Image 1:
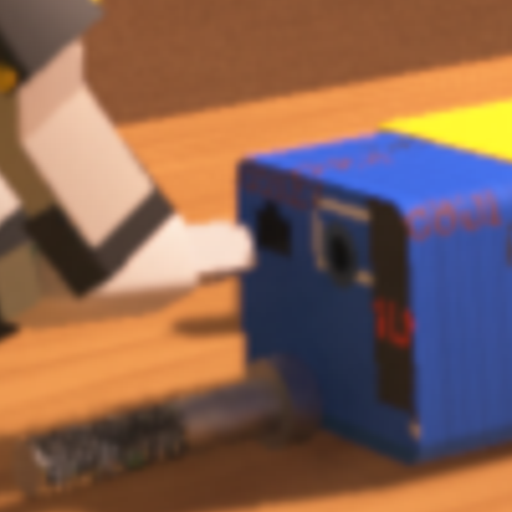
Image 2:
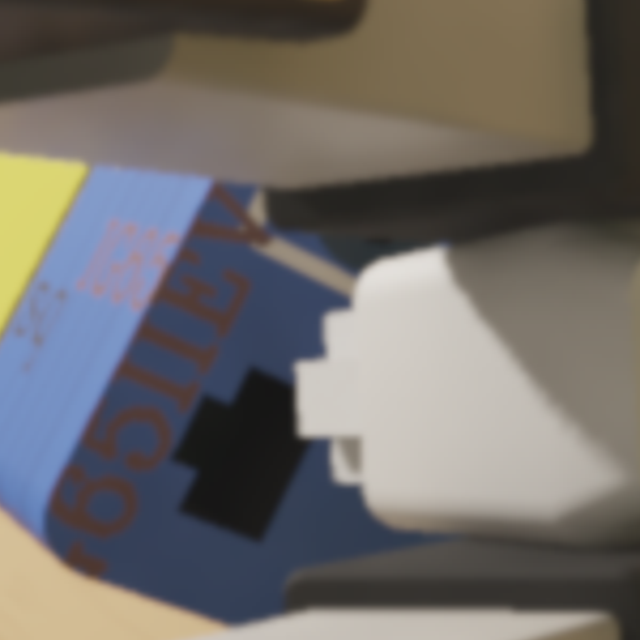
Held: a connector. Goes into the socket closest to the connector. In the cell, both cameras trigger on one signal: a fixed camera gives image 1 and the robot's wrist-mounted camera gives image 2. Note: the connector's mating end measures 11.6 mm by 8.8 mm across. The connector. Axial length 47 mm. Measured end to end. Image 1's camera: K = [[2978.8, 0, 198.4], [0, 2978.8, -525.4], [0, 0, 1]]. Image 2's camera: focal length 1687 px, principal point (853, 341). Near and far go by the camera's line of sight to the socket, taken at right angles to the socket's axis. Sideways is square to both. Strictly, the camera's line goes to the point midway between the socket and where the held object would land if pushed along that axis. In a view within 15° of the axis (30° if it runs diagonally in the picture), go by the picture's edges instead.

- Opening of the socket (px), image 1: (273, 233)
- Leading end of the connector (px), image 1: (232, 256)
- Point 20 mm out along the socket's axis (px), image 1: (177, 251)
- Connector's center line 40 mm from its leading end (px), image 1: (48, 279)
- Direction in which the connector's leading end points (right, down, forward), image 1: [0.78, 0.07, 0.62]
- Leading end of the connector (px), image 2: (374, 395)
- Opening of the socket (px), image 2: (256, 455)
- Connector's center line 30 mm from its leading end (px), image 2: (567, 384)
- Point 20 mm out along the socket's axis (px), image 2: (356, 506)
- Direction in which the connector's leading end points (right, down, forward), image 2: [-0.60, 0.05, 0.80]
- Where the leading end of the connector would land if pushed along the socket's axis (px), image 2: (307, 370)
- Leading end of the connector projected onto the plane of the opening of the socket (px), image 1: (295, 244)
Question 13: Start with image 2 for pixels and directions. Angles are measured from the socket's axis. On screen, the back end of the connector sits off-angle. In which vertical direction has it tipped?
Up
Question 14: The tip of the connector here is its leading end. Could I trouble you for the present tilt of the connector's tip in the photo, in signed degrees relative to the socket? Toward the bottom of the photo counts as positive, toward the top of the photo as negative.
+8°
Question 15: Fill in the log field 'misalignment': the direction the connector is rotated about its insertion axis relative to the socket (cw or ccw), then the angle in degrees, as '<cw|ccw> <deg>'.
ccw 27
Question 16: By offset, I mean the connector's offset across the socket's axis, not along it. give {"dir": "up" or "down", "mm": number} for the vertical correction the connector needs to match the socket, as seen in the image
{"dir": "down", "mm": 7.5}
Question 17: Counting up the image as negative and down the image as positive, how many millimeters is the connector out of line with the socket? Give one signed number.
-7.5 mm
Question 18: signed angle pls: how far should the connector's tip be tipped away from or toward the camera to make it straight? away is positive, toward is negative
-6°
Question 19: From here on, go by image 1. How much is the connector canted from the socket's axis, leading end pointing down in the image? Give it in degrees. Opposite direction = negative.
3
